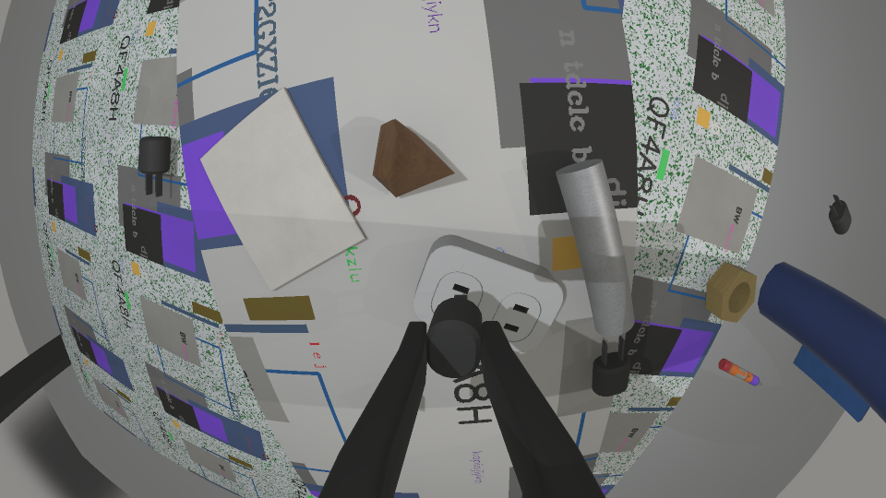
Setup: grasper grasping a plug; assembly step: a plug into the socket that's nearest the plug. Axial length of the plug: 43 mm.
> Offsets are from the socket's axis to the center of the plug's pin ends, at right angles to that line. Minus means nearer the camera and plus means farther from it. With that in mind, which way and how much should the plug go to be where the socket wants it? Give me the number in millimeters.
+1.0 mm
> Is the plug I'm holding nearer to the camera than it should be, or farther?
It's nearer than it should be.
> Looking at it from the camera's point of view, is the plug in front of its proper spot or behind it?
front
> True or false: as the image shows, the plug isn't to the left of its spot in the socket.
True
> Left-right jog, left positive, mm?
2.1 mm
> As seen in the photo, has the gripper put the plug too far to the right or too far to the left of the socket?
It has put it too far to the right.
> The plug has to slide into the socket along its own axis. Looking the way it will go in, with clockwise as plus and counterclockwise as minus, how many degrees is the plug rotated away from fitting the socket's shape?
-19.8°
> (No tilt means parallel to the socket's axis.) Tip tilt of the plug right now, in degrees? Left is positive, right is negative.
-4.8°
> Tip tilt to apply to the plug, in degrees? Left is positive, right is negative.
+4.8°
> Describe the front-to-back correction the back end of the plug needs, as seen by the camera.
Leaning away from the camera
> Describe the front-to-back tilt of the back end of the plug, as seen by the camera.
Leaning toward the camera
